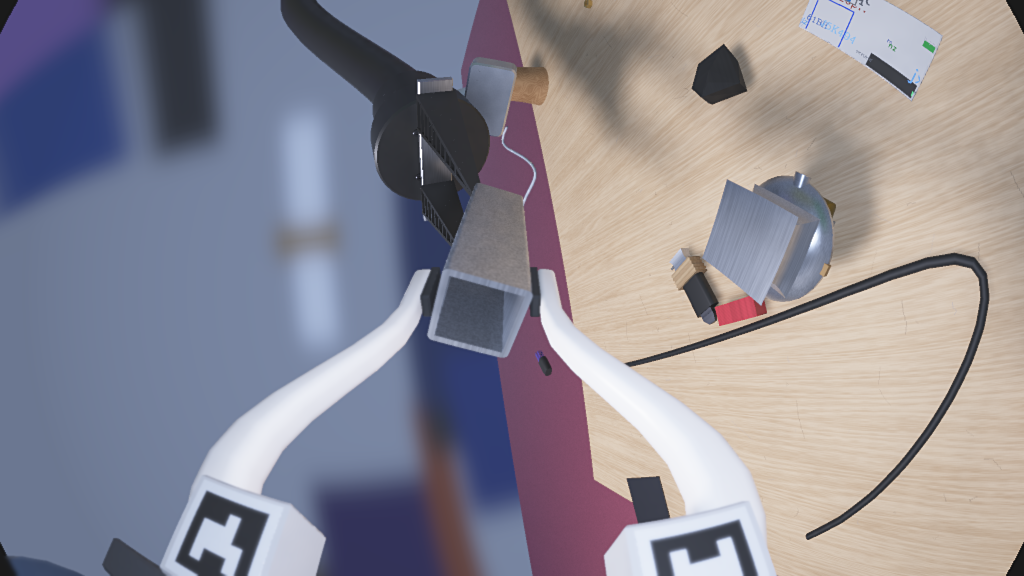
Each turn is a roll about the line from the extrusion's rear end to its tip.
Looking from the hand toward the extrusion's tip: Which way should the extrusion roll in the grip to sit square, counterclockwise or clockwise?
Counterclockwise

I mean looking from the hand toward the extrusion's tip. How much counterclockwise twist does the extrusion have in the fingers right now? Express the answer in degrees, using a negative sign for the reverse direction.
-18

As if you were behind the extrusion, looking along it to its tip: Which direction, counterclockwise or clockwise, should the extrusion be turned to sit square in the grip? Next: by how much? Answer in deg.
Counterclockwise, 18 degrees

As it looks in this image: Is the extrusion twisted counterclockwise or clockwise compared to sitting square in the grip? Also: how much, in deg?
Clockwise, 18 degrees

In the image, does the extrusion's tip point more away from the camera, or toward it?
Away
